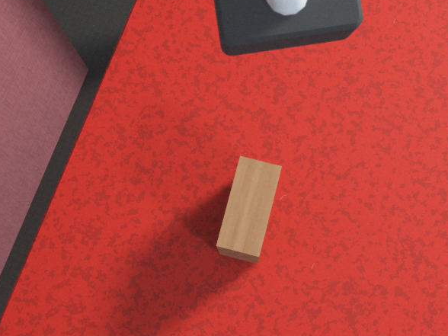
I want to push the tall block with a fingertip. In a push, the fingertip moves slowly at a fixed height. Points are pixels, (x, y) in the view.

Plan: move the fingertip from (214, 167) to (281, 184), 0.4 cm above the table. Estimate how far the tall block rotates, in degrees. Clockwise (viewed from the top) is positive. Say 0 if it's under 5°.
39
